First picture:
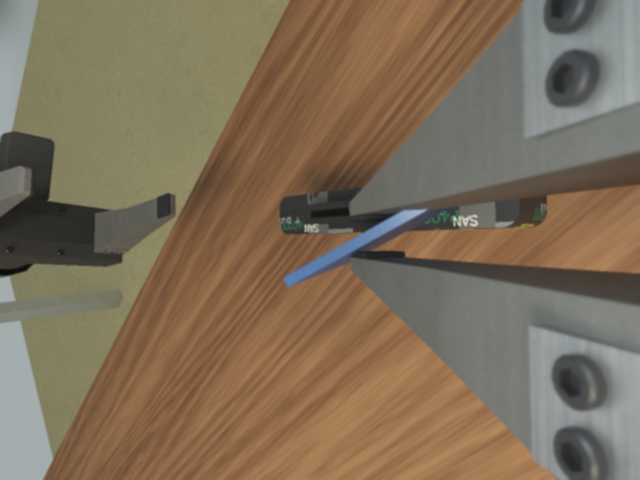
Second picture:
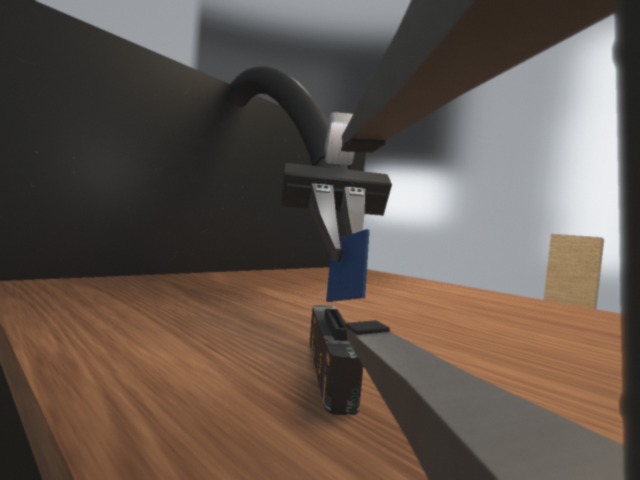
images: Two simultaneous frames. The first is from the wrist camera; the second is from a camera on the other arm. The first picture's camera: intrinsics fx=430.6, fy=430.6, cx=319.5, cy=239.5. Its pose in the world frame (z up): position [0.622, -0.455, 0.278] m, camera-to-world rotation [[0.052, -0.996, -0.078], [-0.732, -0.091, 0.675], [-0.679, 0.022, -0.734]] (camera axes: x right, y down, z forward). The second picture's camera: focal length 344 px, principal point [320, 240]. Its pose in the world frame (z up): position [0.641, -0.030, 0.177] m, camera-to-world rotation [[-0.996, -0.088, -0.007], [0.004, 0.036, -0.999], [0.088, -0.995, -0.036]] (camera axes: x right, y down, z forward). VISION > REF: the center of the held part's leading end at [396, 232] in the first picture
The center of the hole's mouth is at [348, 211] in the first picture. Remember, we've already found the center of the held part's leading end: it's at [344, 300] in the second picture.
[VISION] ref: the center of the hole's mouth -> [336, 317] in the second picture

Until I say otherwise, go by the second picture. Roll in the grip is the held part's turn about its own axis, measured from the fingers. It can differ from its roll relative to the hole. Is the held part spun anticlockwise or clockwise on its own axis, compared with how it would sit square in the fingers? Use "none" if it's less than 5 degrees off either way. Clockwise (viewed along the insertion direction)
anticlockwise
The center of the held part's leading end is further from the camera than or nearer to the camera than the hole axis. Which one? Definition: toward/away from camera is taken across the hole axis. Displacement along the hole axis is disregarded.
further
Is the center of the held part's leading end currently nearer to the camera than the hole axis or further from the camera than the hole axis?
further
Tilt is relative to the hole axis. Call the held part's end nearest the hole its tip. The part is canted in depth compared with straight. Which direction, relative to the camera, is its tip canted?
Toward the camera
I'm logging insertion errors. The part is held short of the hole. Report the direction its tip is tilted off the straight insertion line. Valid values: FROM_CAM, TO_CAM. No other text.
TO_CAM
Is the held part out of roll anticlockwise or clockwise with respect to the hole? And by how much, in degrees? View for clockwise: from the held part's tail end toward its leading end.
anticlockwise, 26 degrees
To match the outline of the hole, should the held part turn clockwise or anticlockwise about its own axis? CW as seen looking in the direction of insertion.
clockwise
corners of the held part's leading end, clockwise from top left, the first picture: [344, 256], [449, 198], [454, 206], [348, 263]
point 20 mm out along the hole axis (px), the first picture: [322, 210]
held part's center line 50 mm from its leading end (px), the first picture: [365, 241]
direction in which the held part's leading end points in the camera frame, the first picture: [0.38, -0.08, 0.92]
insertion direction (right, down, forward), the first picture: [0.68, -0.02, 0.73]
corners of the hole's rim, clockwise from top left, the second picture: [329, 309], [334, 309], [345, 328], [339, 327]
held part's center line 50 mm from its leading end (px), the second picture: [348, 249]
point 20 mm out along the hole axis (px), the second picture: [338, 294]
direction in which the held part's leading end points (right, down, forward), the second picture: [-0.11, 0.94, -0.32]
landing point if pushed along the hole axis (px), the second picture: [343, 308]
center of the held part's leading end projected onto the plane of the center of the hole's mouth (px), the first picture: [406, 232]
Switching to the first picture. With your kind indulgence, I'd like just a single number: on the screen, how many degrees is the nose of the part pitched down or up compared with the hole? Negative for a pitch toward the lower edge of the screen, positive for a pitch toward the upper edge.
+2°
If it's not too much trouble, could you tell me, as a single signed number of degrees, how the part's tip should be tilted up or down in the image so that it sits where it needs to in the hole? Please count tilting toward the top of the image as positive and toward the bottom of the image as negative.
-2°
